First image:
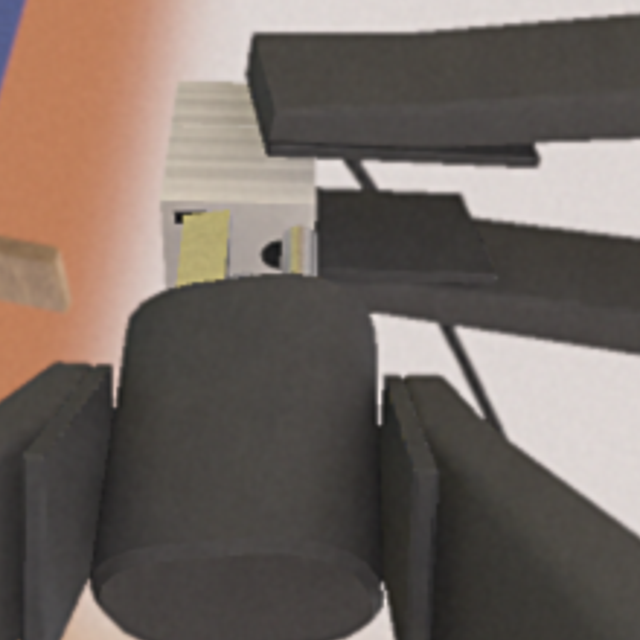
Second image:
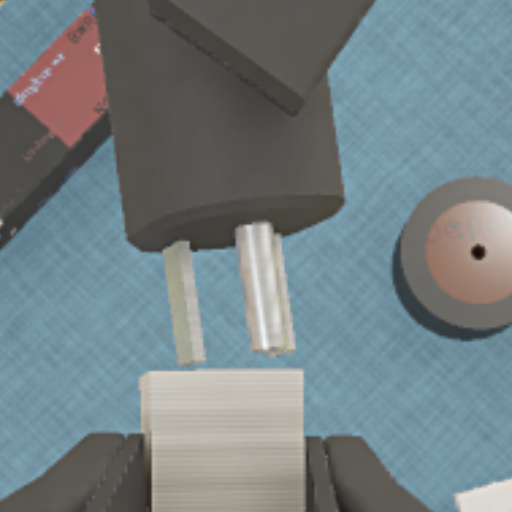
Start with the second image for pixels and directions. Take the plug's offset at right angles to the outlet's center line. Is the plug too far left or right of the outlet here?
right
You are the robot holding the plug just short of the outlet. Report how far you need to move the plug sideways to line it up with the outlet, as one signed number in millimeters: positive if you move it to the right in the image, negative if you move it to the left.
-4.6 mm
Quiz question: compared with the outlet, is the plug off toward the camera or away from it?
Toward it
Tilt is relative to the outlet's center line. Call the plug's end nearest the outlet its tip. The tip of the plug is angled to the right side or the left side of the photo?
It is angled to the right side.
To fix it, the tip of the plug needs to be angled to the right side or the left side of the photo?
It needs to be angled to the left side.
